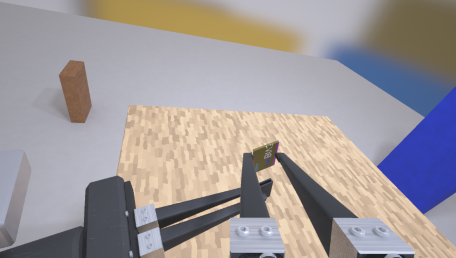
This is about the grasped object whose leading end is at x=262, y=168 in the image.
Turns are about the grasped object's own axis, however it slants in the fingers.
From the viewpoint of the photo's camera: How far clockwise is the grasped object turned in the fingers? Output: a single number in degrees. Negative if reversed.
-25.2
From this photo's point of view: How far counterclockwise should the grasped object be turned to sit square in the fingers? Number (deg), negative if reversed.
-25.2
